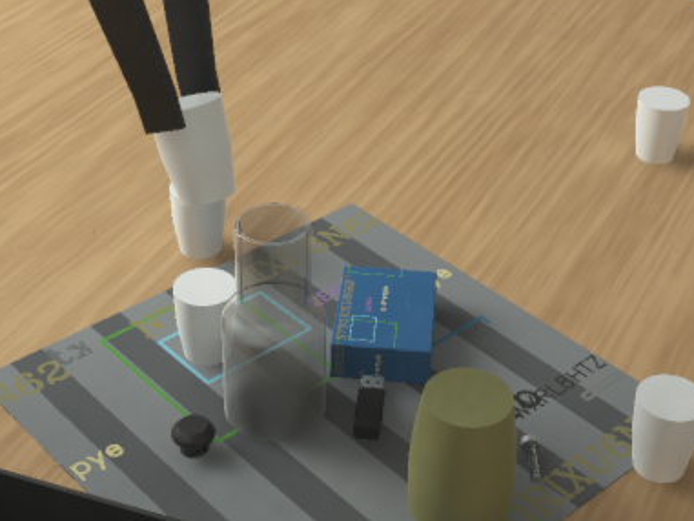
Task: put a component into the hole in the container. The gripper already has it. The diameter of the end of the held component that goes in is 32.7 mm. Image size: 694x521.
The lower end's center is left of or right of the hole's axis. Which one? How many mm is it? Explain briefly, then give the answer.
Lower end at (208, 196), hole at (273, 223)
Gap along the axis ≈ 26.8 mm
Pushed straight in, it lands at (210, 244)
Its miss has a component of 62.9 px left
Scale that way ≈ 2.1 px/mm
Offset = 62.9 / 2.1 = 30.0 mm
Final answer: Left, 30.0 mm
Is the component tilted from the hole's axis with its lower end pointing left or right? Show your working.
Lower end at (208, 196)
30 mm back along its center line: (192, 134)
If it were straight, that would be at (206, 140)
The difference has a component of 14.4 px left
At about 2.23 px/mm, that's 14.4 / 2.23 = 6.5 mm
Its back end leans asin(6.5 / 30) = 13° that way, so its lower end points right
Final answer: Right
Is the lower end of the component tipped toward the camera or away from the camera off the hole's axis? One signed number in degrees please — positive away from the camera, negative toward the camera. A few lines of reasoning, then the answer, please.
If it were straight, the component would be seen about 57° from end-on
It's seen about 76° from end-on
Its back end leans 76 - 57 = 19° away from the camera, so its lower end points toward the camera
Final answer: -19
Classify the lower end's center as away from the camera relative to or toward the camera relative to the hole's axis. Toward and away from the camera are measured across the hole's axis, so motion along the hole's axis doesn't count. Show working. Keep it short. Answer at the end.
Lower end at (208, 196), hole at (273, 223)
Gap along the axis ≈ 26.8 mm
Pushed straight in, it lands at (210, 244)
Its miss has a component of 19.6 px toward the camera
Scale that way ≈ 1.18 px/mm
Offset = 19.6 / 1.18 = 16.6 mm
Final answer: Toward
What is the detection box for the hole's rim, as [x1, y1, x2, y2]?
[238, 204, 307, 242]
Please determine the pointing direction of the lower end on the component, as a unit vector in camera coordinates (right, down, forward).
[0.22, 0.94, 0.26]
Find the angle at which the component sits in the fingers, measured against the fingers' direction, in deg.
0°
